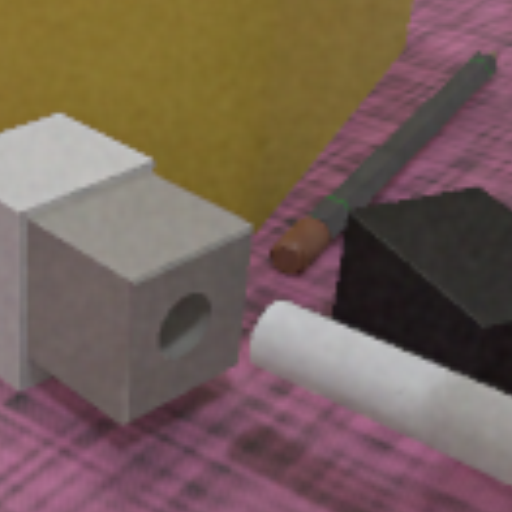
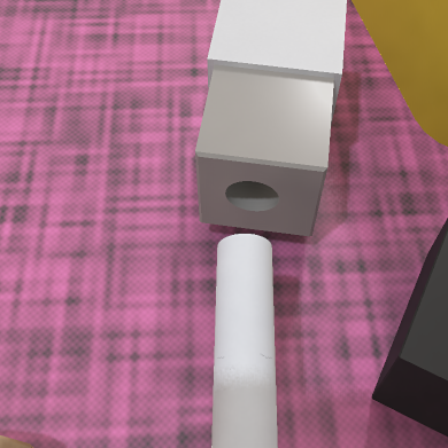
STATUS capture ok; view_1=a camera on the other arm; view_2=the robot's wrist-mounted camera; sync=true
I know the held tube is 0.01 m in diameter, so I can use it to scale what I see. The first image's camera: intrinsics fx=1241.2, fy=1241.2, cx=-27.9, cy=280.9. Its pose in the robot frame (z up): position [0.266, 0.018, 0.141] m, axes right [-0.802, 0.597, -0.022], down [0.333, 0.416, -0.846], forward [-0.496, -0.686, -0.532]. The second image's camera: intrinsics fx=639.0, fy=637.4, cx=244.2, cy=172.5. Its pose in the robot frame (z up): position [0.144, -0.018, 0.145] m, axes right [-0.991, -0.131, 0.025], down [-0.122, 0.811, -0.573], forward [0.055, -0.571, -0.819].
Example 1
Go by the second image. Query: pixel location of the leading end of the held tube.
[244, 247]

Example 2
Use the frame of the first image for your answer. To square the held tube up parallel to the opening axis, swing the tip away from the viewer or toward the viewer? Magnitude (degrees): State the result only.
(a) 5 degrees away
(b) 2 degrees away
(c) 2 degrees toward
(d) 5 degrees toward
a

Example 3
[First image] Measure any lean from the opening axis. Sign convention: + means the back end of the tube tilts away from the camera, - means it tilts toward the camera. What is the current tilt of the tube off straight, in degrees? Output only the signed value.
+5

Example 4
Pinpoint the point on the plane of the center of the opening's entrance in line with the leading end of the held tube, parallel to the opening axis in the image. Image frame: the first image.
[189, 286]

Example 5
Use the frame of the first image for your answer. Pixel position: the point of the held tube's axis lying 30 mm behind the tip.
[473, 423]

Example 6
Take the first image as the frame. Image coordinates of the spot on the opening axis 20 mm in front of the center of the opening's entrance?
[286, 388]

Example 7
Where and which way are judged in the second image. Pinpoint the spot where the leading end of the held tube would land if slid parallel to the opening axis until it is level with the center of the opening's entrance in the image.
[255, 177]

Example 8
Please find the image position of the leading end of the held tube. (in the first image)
[270, 333]

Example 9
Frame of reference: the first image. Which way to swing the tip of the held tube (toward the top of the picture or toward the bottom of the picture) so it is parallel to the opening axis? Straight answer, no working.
Up

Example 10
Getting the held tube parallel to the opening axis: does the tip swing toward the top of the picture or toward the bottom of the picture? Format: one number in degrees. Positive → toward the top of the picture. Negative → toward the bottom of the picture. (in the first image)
6

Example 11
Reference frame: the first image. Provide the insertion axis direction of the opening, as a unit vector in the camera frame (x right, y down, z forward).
[-0.60, -0.42, 0.69]

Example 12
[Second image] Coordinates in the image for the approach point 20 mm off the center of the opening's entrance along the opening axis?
[238, 284]

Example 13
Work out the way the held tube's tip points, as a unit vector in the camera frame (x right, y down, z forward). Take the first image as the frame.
[-0.70, -0.35, 0.63]

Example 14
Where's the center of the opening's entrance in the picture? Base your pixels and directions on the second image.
[252, 196]

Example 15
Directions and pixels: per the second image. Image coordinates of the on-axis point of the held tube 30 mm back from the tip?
[244, 416]

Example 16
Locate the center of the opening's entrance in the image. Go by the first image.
[185, 325]

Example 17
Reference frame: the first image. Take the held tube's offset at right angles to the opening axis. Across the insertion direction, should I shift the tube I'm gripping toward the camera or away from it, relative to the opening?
I should shift it away from the camera.

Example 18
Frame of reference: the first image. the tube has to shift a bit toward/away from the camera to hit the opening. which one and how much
away, 4.3 mm
